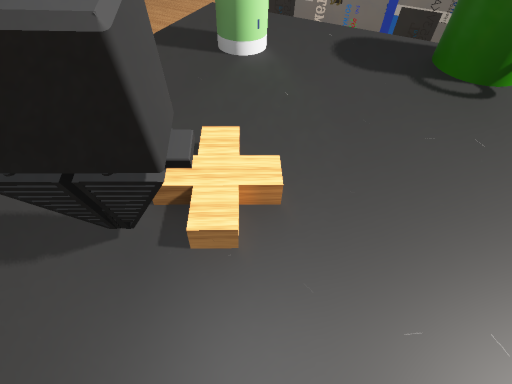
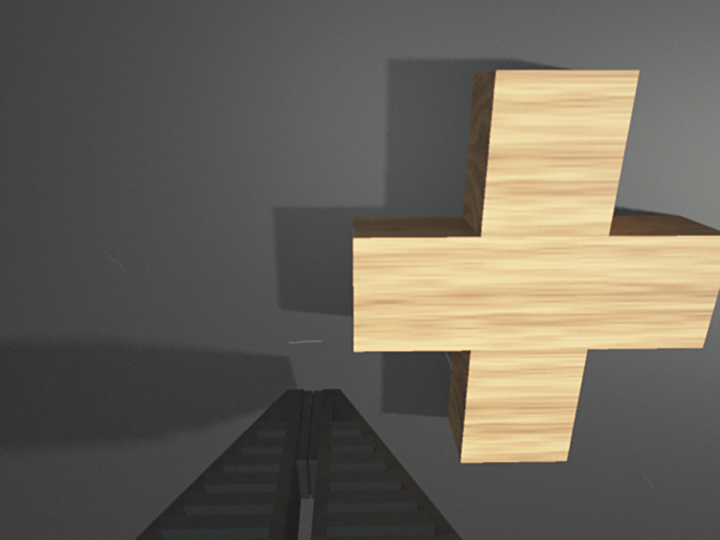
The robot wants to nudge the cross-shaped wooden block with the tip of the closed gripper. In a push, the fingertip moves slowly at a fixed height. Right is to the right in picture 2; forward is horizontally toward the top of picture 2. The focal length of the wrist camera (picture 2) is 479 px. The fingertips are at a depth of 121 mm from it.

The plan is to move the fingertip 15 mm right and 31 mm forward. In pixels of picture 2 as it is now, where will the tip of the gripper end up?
[375, 293]

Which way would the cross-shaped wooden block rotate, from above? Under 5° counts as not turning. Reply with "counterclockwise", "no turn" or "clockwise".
clockwise
